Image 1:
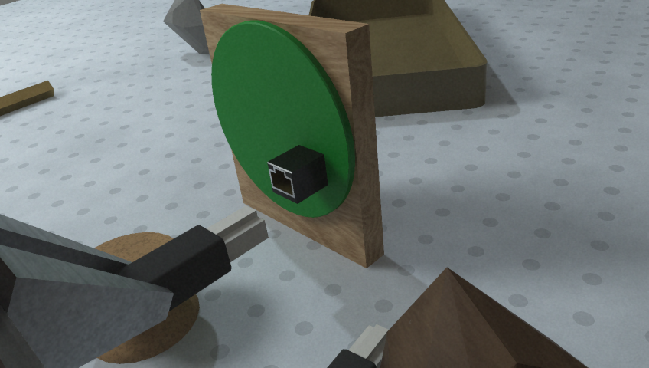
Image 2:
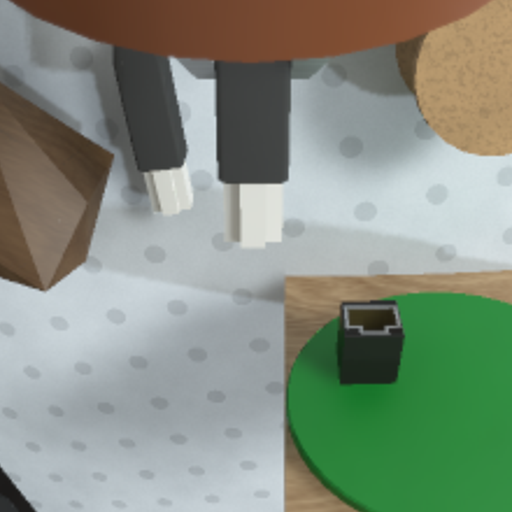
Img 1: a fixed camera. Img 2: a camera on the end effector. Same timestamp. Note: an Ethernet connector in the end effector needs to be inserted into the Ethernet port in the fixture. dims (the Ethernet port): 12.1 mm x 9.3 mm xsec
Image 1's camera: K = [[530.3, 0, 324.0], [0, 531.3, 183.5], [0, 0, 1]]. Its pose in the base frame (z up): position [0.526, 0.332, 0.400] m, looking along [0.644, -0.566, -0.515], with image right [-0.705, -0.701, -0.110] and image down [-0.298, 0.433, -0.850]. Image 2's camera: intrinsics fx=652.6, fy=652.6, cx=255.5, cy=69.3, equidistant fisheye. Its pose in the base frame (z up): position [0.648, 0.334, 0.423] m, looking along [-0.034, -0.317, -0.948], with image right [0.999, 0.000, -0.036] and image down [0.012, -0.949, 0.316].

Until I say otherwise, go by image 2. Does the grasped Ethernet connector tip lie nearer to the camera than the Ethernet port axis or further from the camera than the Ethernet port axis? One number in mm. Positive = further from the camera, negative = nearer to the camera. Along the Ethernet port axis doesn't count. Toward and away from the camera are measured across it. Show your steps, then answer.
Image 2: leading end at [253, 234], Ethernet port at [371, 317]
Image 1: leading end at [255, 222], Ethernet port at [281, 183]
Let g be the gap along the axis, d the offset away from image 2's camera, and s the offset to the right in image 2
s ≈ -28.2 mm
In image 2 it looks 14.3 mm out along the axis: 0.77 g + 0.63 d + 0.07 s = 14.3
In image 1 it looks 6.4 mm across the axis (down is positive): 0.76 d - 0.65 s = 6.4
Solving: g = 34.0 mm, d = -15.7 mm
=> -15.7

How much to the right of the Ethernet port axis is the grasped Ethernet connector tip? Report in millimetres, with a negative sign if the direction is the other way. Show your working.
Leading end at [253, 234], Ethernet port at [371, 317]
Gap along the axis ≈ 33.9 mm
Pushed straight in, it lands at [253, 352]
Its miss has a component of 115.8 px to the left
Scale that way ≈ 4.11 px/mm
Offset = 115.8 / 4.11 = 28.2 mm
=> -28.2

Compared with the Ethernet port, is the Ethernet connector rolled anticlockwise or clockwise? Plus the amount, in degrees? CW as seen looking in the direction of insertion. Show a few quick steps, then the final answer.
Across its leading end, its midline runs from [225, 233] to [281, 233]
Matched to the Ethernet port, that would run from [225, 233] to [281, 234]
So it's rolled about 2° anticlockwise
=> Anticlockwise, 2 degrees

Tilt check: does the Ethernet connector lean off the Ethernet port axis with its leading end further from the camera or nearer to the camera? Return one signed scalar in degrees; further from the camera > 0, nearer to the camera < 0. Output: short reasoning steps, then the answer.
Leading end at [253, 234]
30 mm back along its center line: [253, 99]
If it were straight, that would be at [253, 99]
The difference has a component of 0.0 px nearer to the camera
At about 2.0 px/mm, that's 0.0 / 2.0 = 0.0 mm
Its back end leans asin(0.0 / 30) = 0° that way
=> 0

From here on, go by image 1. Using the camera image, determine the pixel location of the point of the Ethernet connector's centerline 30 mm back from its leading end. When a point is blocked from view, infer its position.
[171, 274]

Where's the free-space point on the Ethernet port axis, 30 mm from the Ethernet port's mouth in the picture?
[219, 219]

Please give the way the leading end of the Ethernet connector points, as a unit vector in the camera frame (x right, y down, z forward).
[0.70, -0.43, 0.57]

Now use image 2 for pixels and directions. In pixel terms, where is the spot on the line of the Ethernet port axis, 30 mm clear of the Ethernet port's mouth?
[383, 217]

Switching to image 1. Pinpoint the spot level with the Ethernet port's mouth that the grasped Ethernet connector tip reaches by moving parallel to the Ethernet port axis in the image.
[331, 175]
